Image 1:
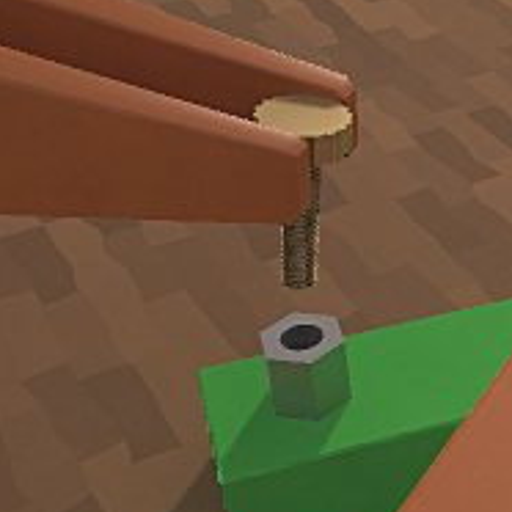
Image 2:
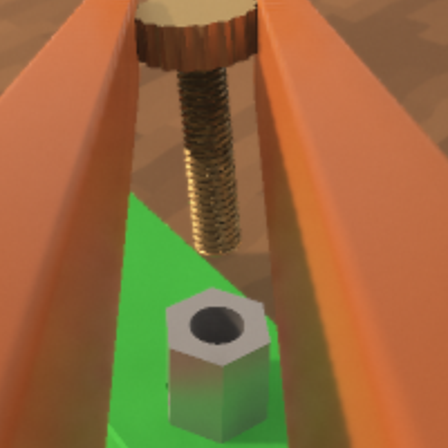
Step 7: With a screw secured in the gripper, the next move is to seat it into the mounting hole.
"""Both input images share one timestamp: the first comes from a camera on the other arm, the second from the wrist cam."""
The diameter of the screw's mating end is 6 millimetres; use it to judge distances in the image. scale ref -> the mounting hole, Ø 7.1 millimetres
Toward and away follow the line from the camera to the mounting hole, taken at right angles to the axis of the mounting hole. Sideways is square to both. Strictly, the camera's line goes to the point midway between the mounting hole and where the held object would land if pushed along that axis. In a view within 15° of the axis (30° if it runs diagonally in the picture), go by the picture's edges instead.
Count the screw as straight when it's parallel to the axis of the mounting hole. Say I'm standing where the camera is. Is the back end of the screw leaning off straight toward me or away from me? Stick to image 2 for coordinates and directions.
Away

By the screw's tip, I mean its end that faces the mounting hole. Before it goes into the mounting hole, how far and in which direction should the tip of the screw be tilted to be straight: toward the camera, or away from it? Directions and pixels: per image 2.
6° away from the camera

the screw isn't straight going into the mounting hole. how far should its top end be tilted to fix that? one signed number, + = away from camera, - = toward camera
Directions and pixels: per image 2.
-6°

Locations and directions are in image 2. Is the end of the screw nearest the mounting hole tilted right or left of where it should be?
right

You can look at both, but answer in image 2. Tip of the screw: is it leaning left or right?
Right.

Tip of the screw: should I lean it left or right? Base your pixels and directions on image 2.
Left.

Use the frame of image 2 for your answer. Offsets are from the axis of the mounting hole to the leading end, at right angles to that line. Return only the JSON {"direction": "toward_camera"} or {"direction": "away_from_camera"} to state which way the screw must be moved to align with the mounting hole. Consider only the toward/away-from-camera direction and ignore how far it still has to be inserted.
{"direction": "toward_camera"}

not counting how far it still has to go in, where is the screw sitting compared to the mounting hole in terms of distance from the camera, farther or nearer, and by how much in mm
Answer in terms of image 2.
farther, 1 mm
